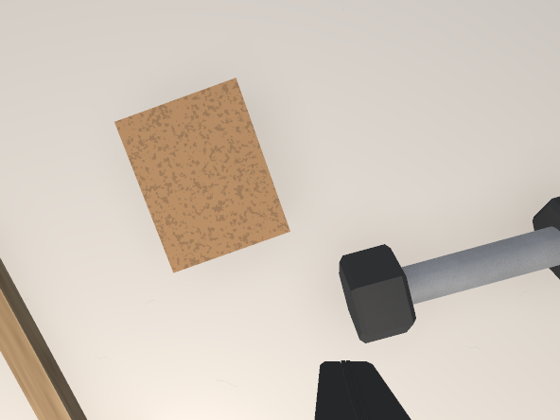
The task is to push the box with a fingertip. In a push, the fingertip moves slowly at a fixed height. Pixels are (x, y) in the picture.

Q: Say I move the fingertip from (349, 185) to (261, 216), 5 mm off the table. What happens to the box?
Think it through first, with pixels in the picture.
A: In the picture, it goes mostly left.
The center of mass is at (209, 176). Projected to the push's height, it's at (213, 175).
The push's line passes below the center of mass.
Pushing left, below the center of mass, turns it clockwise.
Answer: It slides, and turns clockwise by about 25° (seen from above).
